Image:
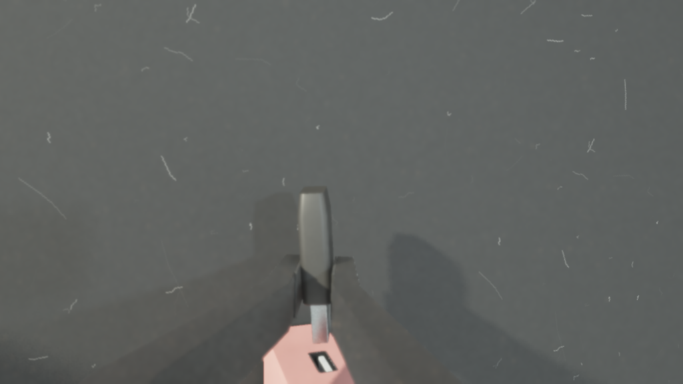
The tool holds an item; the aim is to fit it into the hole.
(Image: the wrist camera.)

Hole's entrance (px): (322, 361)
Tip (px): (322, 334)
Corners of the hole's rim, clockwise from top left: (308, 353), (324, 351), (337, 370), (320, 372)
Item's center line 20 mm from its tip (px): (318, 268)
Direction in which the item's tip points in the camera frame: [0.05, 0.99, 0.16]
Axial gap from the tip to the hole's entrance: 0.006 m
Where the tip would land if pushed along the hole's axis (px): (321, 355)
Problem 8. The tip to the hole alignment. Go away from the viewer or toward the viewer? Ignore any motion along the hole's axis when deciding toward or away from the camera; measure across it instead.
Toward
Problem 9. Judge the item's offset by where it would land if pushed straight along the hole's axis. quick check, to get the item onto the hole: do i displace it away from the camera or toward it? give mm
toward the camera, 4 mm
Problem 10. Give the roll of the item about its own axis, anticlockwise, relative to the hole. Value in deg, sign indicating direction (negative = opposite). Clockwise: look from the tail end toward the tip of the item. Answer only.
-20
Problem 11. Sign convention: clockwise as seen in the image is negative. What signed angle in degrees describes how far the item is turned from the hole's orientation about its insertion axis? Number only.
-20
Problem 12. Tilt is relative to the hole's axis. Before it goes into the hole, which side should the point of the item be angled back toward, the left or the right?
It should be angled back toward the left.
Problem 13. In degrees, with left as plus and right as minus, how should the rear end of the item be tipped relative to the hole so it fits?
-3°
